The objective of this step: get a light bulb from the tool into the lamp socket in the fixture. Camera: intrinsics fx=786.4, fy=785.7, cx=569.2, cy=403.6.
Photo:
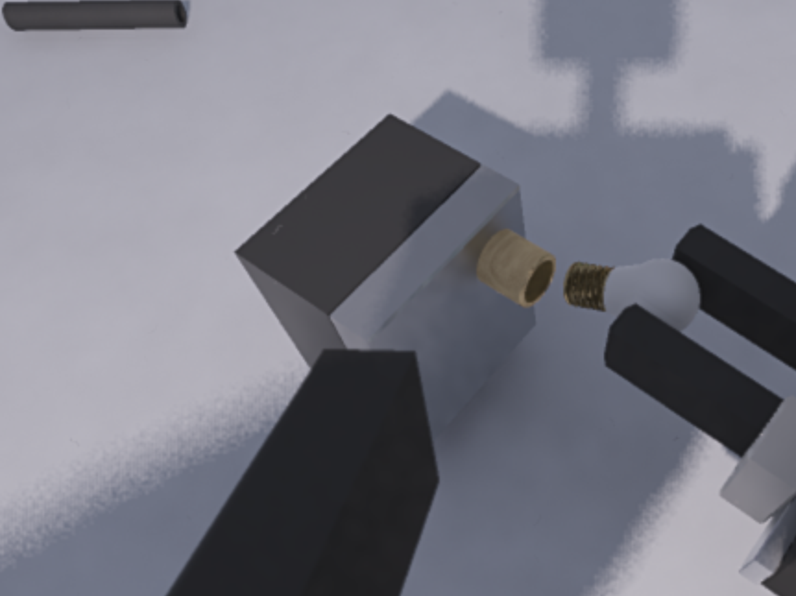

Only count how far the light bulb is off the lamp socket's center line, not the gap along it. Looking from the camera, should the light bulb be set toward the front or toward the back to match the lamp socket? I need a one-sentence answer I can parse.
It should be set toward the back.
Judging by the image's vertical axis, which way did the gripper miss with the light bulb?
Up
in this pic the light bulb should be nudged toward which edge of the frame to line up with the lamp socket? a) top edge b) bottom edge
b
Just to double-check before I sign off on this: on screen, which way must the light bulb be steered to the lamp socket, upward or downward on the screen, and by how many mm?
Downward, 4.8 mm
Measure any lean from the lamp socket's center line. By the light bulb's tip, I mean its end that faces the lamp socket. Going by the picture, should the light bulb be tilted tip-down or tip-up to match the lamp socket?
tip-up
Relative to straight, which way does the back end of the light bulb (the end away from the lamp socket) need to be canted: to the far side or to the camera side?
Far side
